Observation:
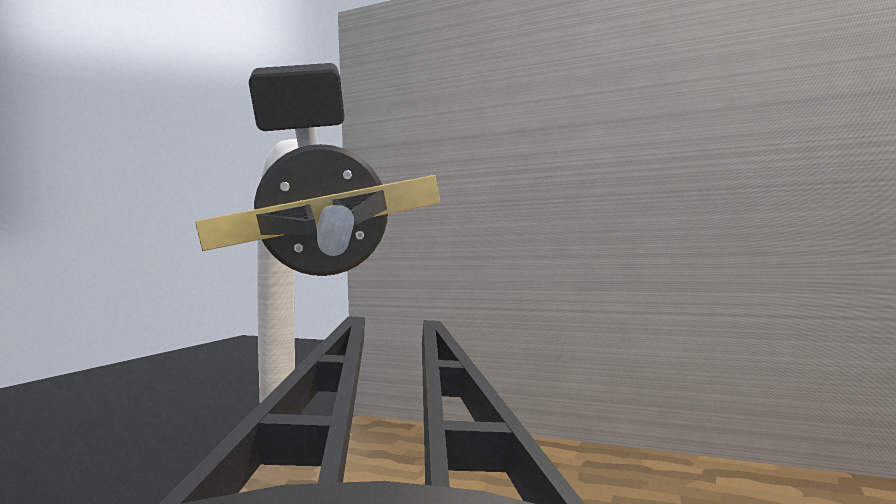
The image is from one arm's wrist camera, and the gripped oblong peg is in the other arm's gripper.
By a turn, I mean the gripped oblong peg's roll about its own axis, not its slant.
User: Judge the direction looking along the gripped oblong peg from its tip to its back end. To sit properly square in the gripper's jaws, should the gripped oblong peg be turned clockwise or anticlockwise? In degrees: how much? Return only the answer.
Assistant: 27 deg anticlockwise
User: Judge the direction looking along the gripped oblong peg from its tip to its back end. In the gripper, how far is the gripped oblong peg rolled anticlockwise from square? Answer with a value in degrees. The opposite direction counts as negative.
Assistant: -27
